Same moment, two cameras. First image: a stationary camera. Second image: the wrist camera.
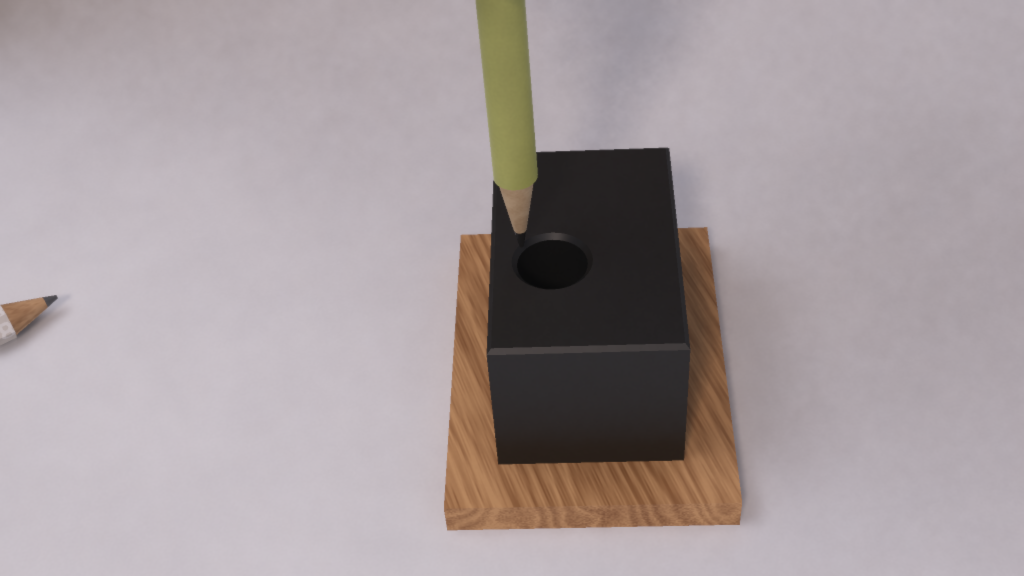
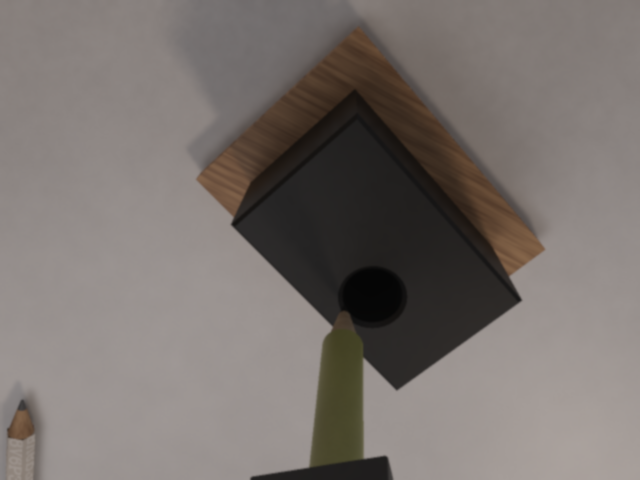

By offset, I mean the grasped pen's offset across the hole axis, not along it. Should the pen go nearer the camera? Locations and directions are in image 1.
Yes
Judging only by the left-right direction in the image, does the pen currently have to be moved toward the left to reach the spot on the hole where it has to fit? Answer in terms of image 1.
No
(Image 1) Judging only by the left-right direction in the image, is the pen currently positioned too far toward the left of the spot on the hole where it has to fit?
Yes
